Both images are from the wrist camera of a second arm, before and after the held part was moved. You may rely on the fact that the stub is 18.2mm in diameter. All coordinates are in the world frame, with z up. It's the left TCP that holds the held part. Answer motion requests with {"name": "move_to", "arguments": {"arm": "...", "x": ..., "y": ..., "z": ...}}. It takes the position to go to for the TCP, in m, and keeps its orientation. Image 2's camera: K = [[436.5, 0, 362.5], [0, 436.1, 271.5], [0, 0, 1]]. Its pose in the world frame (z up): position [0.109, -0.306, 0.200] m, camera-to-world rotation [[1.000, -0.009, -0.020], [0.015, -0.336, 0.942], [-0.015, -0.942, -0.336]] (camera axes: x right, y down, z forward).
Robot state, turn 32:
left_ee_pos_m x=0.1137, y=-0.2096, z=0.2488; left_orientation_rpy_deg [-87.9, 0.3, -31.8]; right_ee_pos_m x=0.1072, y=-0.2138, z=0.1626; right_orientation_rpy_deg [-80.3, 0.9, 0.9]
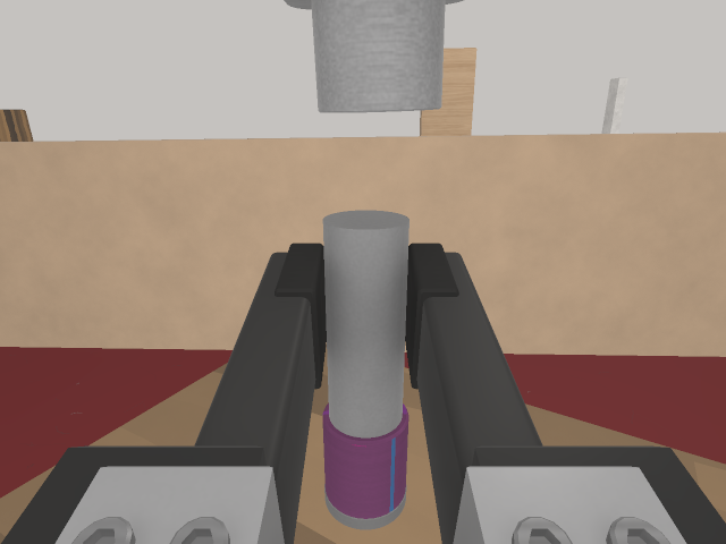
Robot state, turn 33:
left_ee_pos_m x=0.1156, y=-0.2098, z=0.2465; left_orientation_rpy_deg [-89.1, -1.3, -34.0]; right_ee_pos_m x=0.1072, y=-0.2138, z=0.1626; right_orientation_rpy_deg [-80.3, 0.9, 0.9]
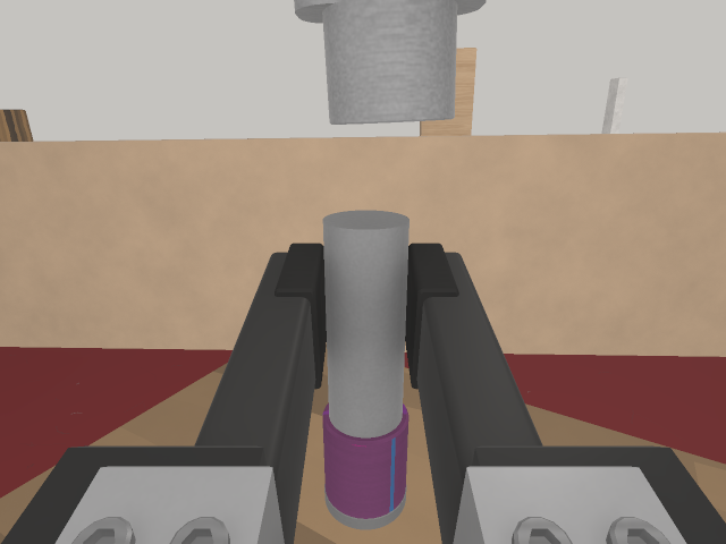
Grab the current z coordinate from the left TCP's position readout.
0.2465
